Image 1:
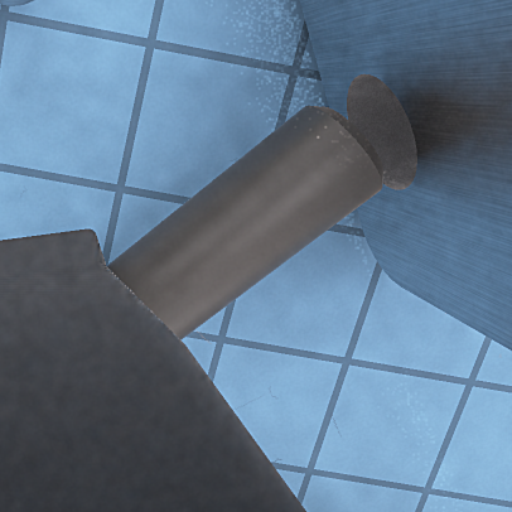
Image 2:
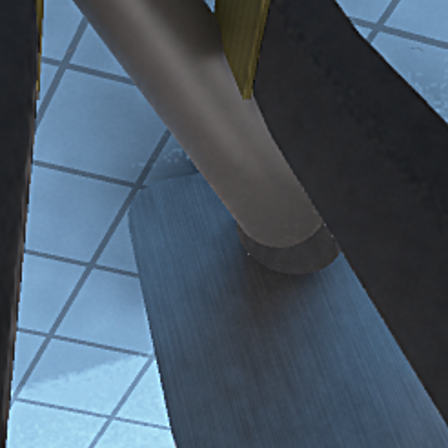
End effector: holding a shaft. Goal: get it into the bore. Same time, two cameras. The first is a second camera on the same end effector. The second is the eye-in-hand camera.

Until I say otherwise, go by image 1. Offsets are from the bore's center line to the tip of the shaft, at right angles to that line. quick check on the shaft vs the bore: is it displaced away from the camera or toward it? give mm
away from the camera, 1.4 mm
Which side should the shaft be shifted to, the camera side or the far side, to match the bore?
The camera side, 1.4 mm.
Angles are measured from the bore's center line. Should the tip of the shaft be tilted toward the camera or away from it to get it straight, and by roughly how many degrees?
Away from the camera, 6°
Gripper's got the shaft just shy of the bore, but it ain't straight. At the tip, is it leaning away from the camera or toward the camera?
Toward
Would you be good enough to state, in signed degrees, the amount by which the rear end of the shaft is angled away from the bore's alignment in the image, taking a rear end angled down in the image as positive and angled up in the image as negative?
+18°
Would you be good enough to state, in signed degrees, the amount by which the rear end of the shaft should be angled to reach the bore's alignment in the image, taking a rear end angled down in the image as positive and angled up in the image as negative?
-18°
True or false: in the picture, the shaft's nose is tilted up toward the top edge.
True
